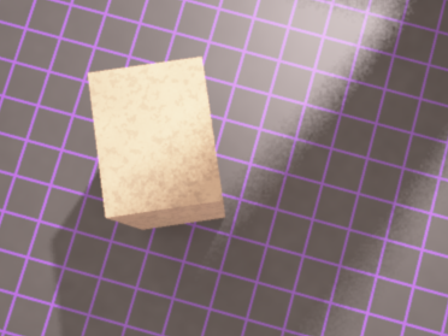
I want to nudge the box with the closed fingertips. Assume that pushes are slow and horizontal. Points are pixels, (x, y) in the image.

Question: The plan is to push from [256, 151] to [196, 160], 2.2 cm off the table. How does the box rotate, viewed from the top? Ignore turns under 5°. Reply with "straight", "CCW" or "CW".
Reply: straight
